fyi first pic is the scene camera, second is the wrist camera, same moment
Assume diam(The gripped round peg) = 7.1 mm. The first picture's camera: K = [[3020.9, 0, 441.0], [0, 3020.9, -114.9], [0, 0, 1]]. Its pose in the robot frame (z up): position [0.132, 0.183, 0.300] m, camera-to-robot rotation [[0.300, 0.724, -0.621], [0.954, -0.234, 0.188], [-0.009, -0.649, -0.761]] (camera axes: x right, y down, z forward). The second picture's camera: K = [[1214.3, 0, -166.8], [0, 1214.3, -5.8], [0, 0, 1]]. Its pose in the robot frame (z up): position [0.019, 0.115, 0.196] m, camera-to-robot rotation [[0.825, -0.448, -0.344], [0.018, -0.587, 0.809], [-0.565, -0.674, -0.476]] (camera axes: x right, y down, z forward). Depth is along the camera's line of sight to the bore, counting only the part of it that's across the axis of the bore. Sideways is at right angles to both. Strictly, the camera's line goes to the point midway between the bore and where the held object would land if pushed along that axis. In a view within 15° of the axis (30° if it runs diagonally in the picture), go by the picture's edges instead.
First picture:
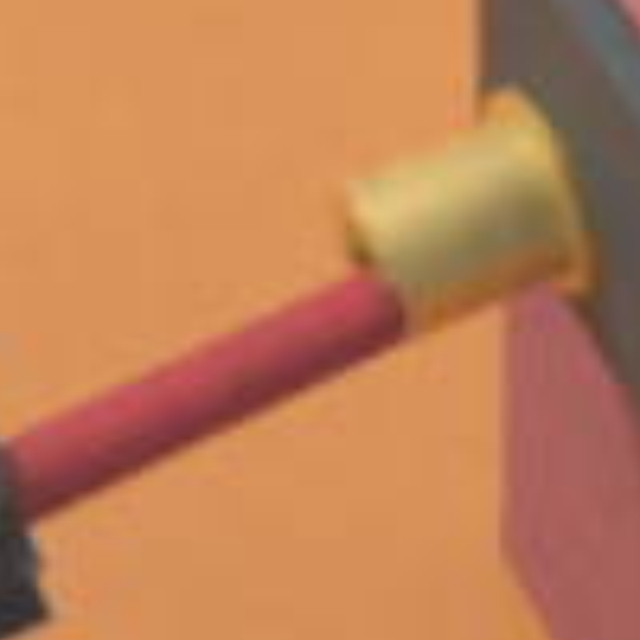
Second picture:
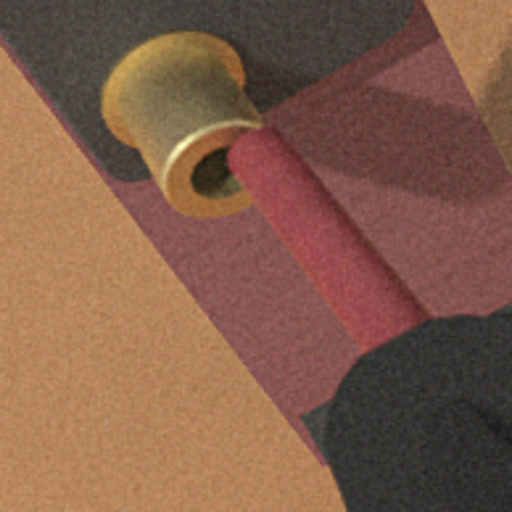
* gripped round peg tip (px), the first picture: (385, 304)
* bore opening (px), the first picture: (364, 268)
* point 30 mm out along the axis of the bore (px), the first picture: (25, 414)
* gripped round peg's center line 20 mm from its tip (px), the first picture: (164, 412)
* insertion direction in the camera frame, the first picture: [0.89, -0.35, 0.29]
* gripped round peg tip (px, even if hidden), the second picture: (255, 150)
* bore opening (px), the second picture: (223, 172)
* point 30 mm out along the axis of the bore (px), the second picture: (350, 375)
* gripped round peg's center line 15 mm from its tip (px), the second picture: (322, 237)
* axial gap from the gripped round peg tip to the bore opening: 0 mm
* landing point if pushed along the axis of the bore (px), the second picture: (254, 148)
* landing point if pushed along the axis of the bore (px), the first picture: (388, 303)
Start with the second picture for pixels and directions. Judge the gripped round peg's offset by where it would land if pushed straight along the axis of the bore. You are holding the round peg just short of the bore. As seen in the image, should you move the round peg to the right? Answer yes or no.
No
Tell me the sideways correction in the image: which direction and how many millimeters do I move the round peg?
Left, 4 mm
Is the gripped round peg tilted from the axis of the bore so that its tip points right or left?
left
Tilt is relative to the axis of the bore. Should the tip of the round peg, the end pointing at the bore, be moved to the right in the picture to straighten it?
Yes
